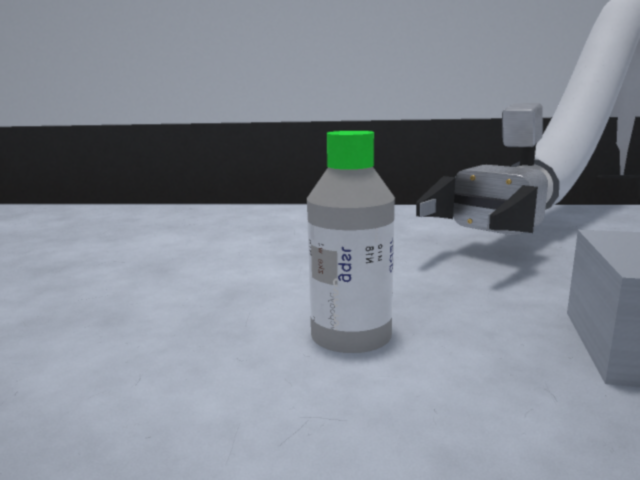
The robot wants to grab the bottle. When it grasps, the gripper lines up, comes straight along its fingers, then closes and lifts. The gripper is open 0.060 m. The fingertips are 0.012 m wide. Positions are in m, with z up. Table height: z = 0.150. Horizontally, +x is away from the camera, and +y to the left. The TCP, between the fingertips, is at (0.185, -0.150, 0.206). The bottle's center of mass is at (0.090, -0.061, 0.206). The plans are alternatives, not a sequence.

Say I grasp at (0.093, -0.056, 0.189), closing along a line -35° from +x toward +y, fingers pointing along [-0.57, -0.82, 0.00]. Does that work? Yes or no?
Yes

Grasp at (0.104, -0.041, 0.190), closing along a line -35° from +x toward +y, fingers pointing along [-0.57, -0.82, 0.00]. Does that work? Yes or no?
No

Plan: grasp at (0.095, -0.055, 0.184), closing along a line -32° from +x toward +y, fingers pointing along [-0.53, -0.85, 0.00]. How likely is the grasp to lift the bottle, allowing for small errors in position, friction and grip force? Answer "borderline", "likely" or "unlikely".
borderline

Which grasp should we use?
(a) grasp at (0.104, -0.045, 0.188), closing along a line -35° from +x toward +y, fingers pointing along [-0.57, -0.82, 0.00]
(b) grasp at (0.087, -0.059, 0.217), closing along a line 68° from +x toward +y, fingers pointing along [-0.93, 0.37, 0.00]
(b)
